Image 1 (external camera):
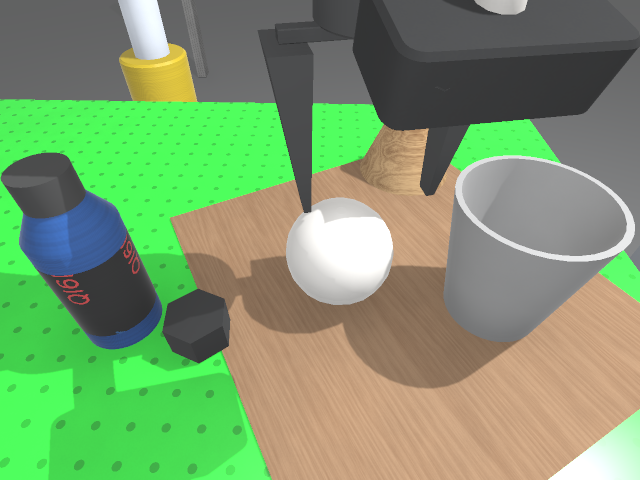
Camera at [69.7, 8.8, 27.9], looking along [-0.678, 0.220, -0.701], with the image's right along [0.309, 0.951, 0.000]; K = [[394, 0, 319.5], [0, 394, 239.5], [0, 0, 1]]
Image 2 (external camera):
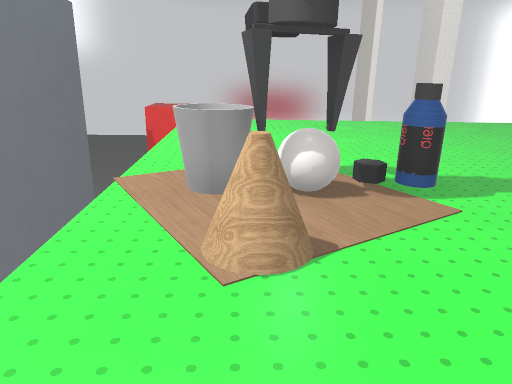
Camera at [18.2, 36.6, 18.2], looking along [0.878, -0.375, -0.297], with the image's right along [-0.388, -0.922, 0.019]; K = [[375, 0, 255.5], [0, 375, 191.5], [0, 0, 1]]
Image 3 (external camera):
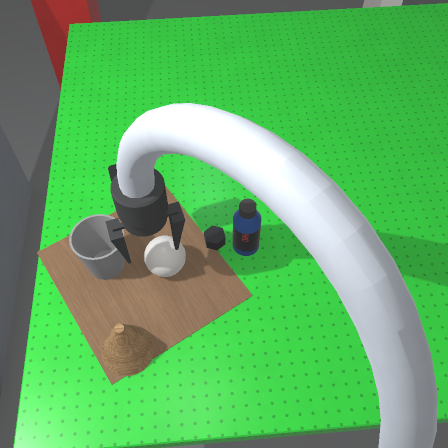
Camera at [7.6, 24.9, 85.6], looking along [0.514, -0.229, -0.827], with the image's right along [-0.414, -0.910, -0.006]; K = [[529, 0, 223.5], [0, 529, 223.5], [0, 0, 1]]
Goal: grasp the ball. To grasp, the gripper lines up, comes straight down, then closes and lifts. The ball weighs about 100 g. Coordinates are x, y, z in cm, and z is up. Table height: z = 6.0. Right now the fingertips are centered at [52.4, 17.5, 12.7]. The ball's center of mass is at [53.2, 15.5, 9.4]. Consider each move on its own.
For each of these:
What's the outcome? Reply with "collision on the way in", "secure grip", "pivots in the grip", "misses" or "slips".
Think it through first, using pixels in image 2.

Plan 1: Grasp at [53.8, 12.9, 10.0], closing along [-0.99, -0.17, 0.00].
Open fingertips: [304, 147] and [348, 158]
Their height above the table: 4.0 cm
Way in: clear.
The fingers overlap it by 2.3 cm from their tips.
They meet a corner or a slope.
That's too steep for friction to hold.
Answer: slips

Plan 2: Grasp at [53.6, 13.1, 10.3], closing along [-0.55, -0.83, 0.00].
Open fingertips: [292, 148] and [358, 151]
Their height above the table: 4.3 cm
Way in: a finger hits the ball at [292, 134].
Answer: collision on the way in
